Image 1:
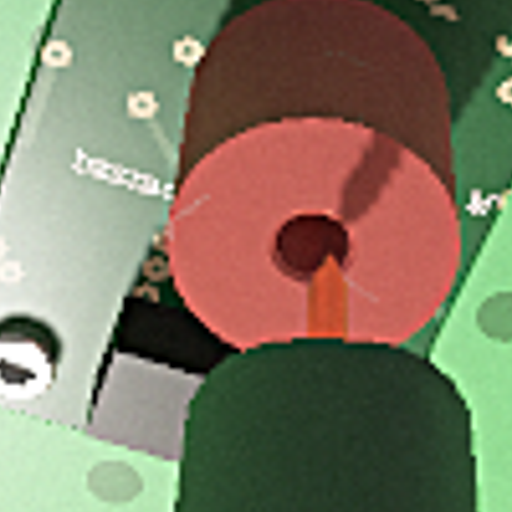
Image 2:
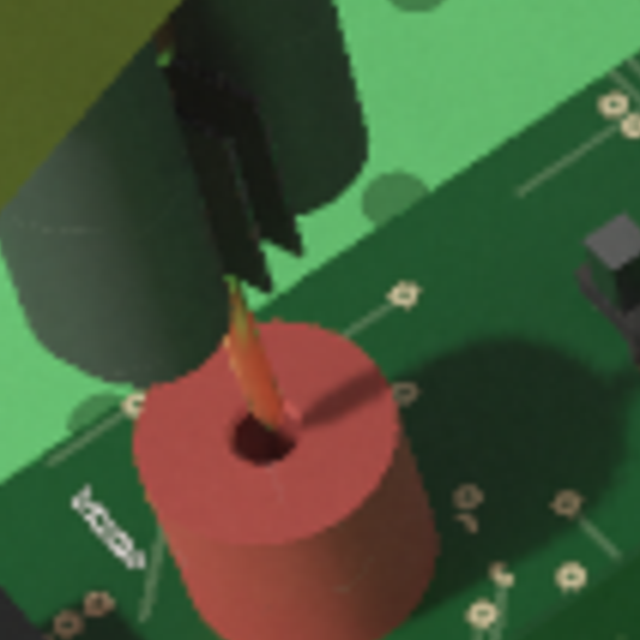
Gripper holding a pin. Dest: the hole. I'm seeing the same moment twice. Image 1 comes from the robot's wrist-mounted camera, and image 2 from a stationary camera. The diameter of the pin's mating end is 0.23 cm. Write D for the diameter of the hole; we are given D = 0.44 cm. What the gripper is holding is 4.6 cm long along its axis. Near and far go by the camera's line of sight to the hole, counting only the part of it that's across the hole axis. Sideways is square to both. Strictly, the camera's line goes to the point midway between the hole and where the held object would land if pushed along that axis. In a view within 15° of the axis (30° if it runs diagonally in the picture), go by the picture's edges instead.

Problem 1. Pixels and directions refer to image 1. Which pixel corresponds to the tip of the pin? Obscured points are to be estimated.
(329, 256)

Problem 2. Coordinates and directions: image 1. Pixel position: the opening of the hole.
(313, 247)

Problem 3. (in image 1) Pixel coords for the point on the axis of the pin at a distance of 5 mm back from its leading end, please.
(327, 304)

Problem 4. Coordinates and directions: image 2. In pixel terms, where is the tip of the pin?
(275, 430)

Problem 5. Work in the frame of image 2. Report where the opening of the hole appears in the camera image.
(265, 432)

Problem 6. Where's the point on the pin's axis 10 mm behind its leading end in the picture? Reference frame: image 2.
(247, 352)

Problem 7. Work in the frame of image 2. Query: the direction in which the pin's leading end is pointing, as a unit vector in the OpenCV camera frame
[-0.03, 0.44, 0.90]

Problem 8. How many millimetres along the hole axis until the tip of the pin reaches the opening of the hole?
1.0 mm

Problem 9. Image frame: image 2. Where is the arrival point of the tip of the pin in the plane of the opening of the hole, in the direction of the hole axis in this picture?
(278, 437)

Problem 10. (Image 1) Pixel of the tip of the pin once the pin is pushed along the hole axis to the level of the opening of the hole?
(329, 246)

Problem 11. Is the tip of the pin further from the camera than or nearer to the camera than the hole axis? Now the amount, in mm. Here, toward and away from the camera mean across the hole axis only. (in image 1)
nearer, 0.1 mm

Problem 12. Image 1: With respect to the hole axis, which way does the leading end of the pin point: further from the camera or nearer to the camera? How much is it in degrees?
0 degrees
